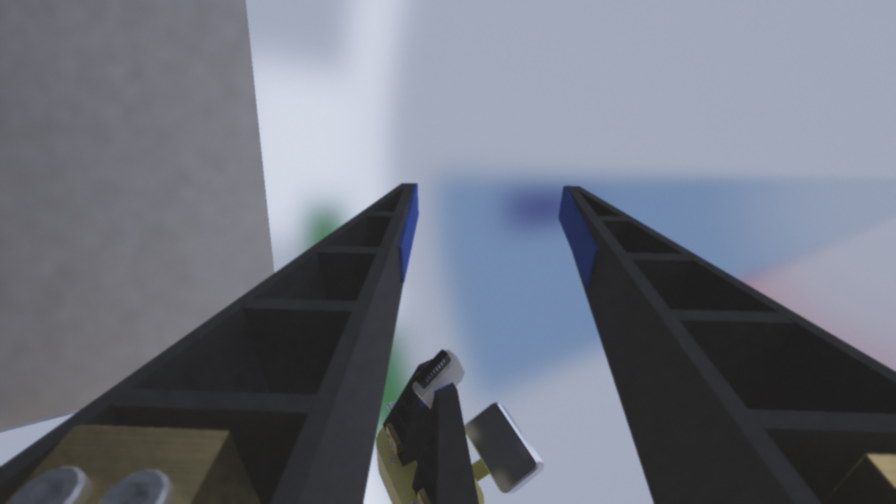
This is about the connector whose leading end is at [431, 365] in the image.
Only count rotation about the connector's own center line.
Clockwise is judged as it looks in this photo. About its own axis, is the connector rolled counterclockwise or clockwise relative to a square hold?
counterclockwise
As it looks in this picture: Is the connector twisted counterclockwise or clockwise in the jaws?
counterclockwise
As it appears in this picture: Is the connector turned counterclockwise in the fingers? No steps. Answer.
yes
